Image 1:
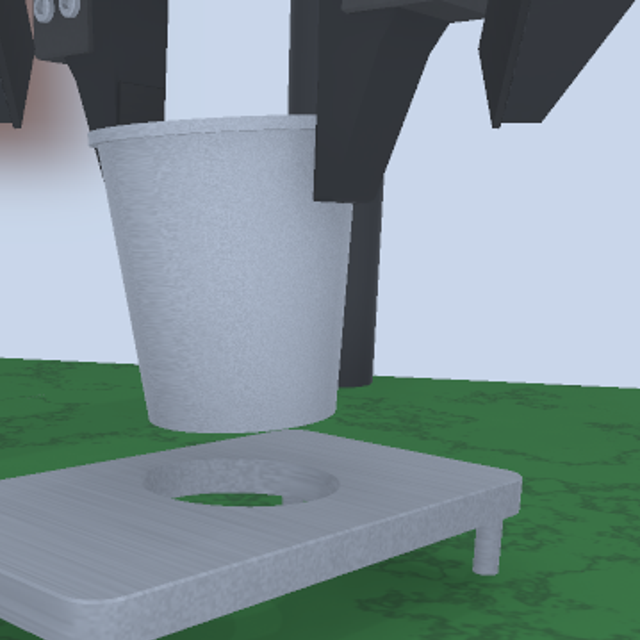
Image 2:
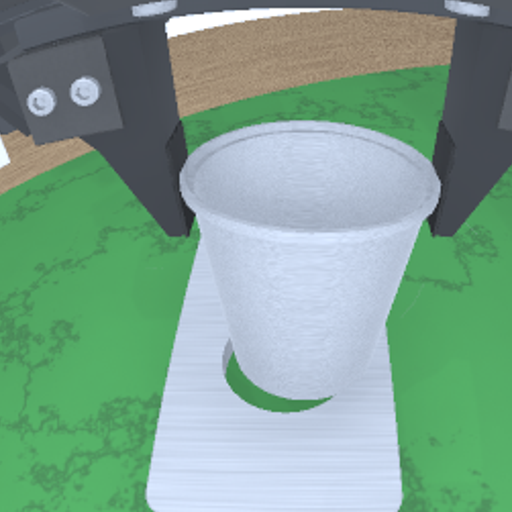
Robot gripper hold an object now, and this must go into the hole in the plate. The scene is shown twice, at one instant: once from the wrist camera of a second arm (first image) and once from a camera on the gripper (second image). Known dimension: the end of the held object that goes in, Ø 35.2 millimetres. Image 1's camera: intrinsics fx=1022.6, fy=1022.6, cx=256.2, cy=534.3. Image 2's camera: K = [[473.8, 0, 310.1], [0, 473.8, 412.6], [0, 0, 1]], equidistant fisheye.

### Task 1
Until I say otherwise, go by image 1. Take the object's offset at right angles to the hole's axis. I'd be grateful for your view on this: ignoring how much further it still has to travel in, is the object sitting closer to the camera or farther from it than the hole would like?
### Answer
farther
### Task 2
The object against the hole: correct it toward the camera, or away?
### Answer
toward the camera
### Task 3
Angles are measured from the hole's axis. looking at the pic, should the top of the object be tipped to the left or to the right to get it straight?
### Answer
right
